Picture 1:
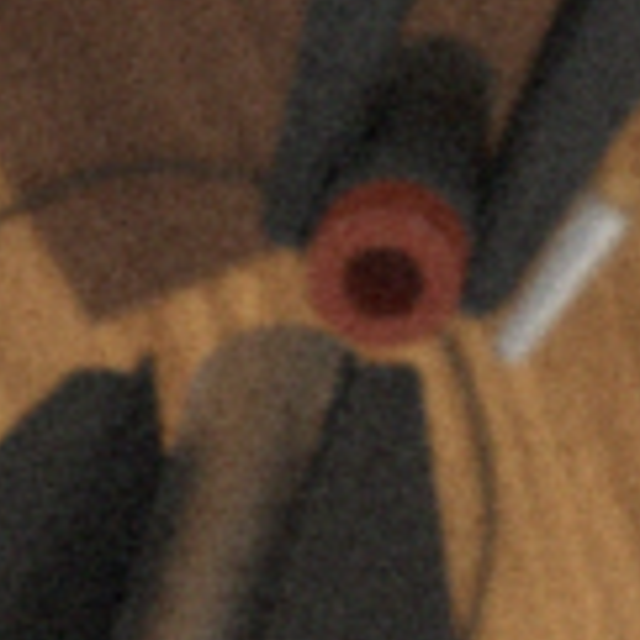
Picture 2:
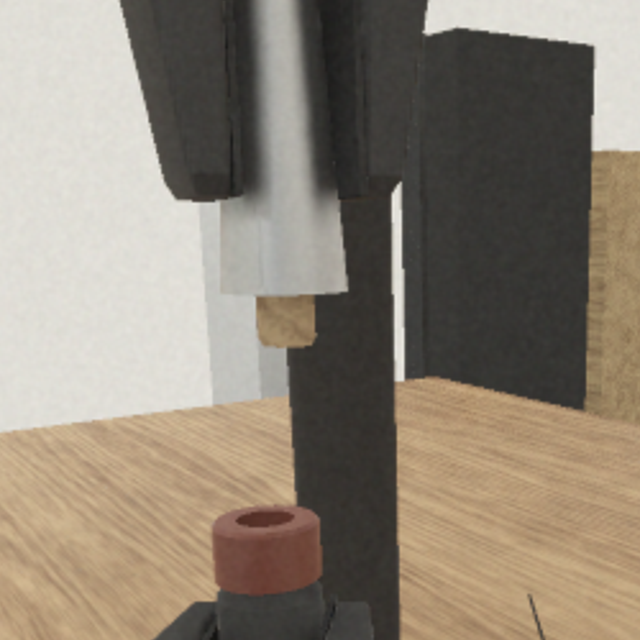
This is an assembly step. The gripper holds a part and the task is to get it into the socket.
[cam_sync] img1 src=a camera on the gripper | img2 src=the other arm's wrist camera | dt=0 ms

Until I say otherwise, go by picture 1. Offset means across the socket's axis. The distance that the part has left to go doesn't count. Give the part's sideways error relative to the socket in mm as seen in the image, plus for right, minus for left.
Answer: -3.0 mm
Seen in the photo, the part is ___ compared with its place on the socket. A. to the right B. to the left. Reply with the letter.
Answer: B
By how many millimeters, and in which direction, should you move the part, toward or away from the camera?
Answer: 1.2 mm away from the camera
